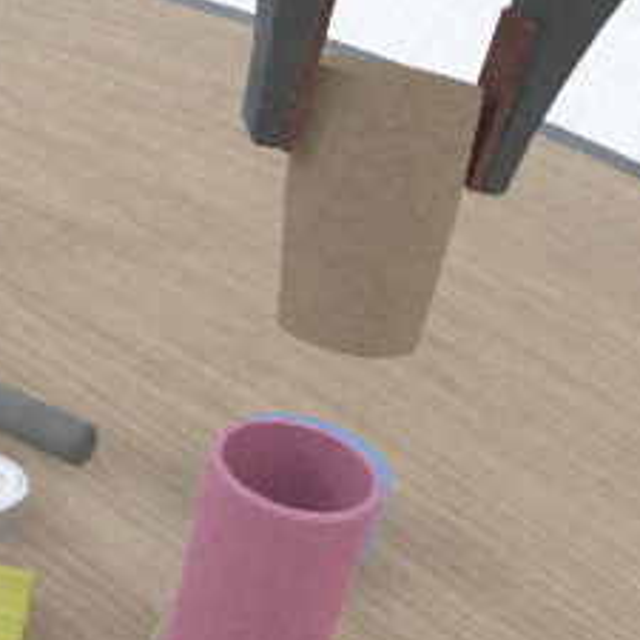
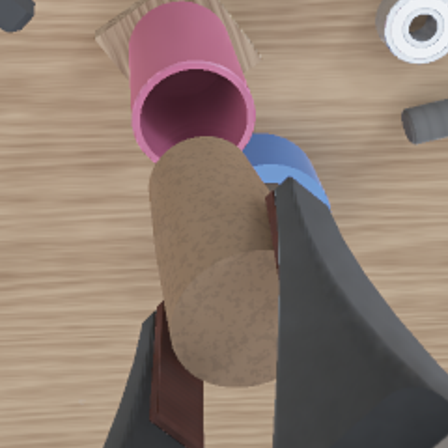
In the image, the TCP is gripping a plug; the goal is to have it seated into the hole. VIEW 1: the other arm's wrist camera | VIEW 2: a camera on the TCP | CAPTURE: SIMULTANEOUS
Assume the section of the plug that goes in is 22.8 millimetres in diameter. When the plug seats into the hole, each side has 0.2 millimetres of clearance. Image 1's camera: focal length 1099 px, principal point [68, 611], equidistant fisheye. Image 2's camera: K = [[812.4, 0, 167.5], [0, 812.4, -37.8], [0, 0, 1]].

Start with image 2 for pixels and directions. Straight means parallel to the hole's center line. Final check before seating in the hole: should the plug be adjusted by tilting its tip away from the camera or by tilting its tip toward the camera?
It should be adjusted by tilting its tip 3° away from the camera.
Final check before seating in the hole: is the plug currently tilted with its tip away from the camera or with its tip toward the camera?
It is tilted with its tip 3° toward the camera.
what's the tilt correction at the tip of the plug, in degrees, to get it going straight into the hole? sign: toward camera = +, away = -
-3°
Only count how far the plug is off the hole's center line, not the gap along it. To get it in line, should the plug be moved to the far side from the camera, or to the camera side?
To the camera side, 1.7 mm.
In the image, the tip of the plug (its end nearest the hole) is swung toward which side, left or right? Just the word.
left
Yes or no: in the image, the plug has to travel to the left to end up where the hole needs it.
No
